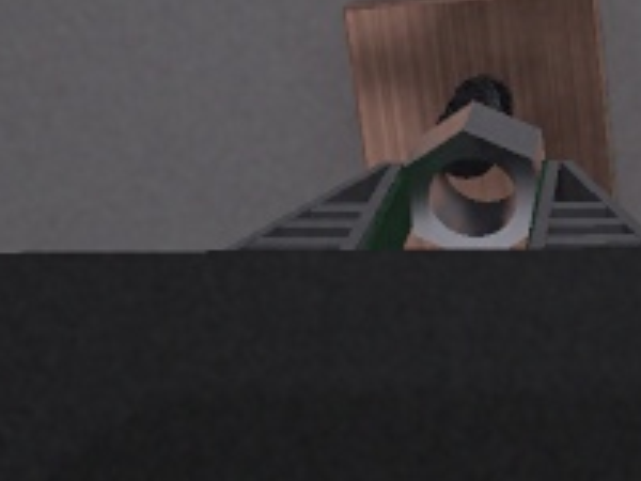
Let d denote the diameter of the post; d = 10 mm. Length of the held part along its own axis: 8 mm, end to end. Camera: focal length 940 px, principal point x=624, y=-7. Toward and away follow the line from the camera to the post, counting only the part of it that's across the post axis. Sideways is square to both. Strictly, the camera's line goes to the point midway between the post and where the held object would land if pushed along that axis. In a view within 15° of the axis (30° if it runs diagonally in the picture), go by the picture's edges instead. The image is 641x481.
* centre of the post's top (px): x=465, y=145
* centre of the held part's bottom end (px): x=484, y=164
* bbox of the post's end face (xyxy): [430, 111, 500, 179]
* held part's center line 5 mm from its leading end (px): x=478, y=183
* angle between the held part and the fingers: 1.4 degrees
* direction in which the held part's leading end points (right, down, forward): [0.03, -0.31, 0.95]
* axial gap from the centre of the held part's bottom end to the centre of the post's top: 0.0055 m
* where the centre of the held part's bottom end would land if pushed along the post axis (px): x=489, y=151
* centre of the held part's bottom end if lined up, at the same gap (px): x=459, y=159
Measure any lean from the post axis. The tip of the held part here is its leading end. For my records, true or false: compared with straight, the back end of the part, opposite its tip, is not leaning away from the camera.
False
